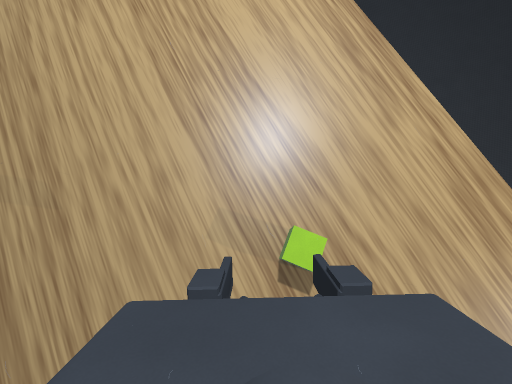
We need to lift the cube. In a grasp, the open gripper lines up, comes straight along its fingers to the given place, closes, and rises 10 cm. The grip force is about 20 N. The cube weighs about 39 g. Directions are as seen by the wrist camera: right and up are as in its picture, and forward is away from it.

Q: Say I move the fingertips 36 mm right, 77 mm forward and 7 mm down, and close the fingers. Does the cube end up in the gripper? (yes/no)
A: yes
